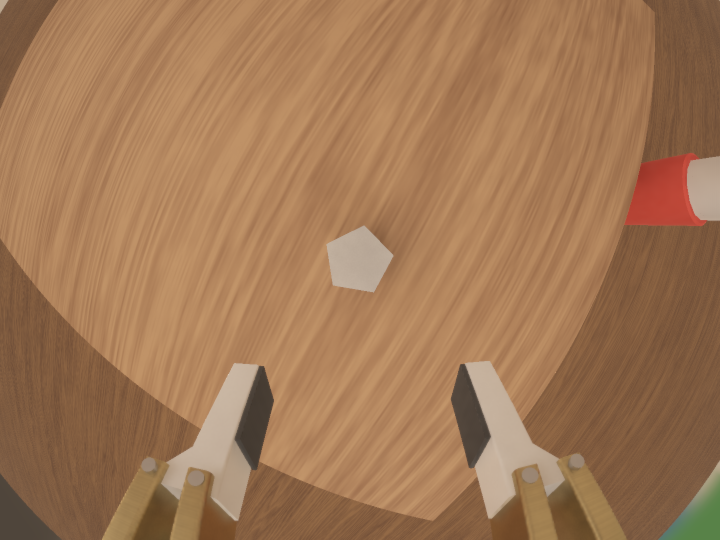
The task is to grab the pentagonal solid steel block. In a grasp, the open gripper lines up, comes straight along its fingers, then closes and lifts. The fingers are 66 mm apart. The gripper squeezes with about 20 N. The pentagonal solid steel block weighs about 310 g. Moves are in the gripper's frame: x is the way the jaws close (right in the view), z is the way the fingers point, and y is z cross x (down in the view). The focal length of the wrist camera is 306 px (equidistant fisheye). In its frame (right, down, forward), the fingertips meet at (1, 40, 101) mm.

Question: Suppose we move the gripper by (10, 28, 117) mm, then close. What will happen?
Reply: It slips out as the fingers close.
